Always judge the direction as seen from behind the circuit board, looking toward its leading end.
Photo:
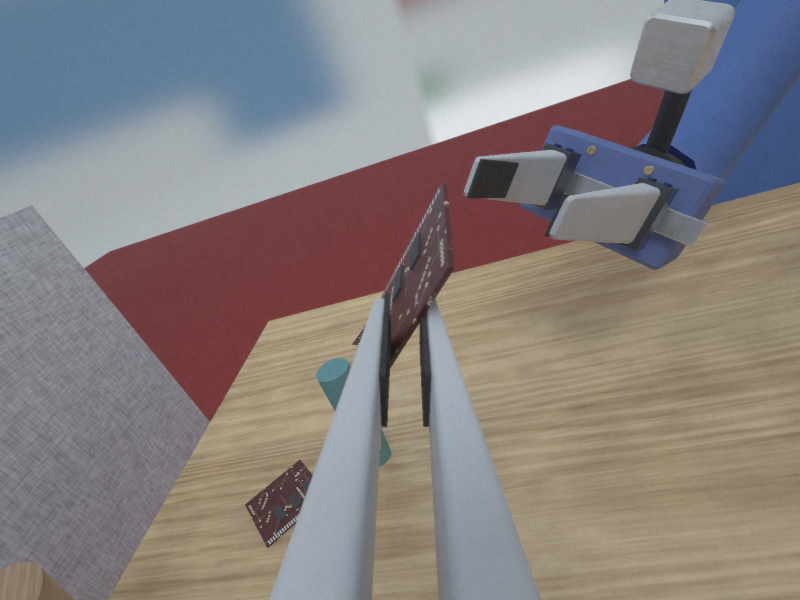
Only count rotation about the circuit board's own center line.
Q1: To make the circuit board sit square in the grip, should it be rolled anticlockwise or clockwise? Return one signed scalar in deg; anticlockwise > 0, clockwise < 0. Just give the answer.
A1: 25
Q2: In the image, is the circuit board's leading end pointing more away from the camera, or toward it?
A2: Away
